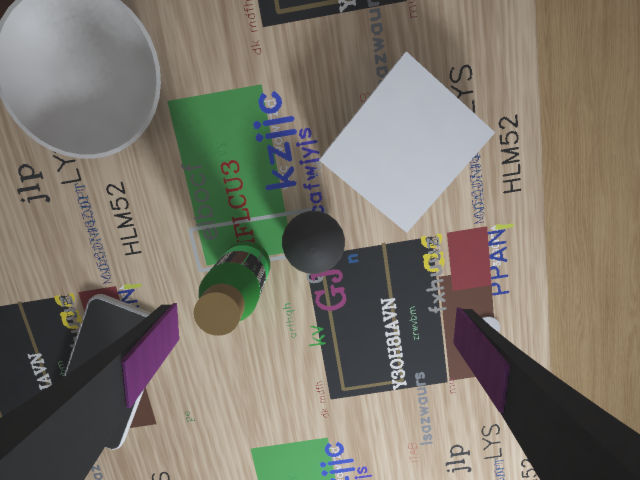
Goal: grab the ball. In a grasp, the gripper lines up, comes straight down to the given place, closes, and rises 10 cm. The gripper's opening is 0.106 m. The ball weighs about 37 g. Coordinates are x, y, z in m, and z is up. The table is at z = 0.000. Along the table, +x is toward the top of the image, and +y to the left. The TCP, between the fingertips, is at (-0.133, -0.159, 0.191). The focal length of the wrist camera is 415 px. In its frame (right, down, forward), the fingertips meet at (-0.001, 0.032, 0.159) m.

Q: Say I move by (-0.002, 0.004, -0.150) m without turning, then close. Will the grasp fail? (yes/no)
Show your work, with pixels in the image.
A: Open fingertips: (241, 237) and (384, 240)
Their height above the table: 0.041 m
Way in: clear.
The fingers overlap it by 0.008 m from their tips.
They meet a corner or a slope.
That's too steep for friction to hold.
Answer: yes
